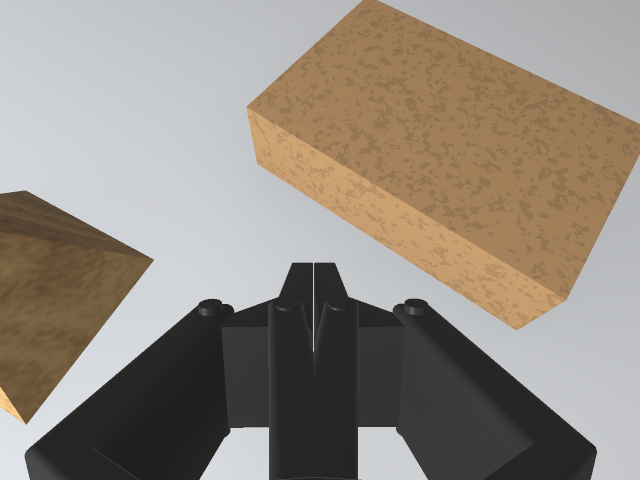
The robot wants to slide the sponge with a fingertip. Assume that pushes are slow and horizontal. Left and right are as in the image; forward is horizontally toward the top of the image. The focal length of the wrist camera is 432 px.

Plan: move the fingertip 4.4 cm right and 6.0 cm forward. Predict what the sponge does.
It slides along with almost no turn.

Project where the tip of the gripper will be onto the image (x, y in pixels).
[444, 134]

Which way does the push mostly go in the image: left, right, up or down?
up
